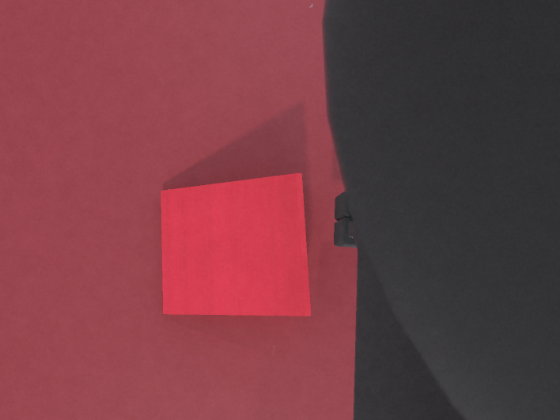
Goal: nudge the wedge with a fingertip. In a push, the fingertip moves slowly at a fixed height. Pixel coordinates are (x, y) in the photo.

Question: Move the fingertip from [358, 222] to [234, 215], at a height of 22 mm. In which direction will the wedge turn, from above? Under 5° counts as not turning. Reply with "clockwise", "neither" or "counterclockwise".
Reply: counterclockwise
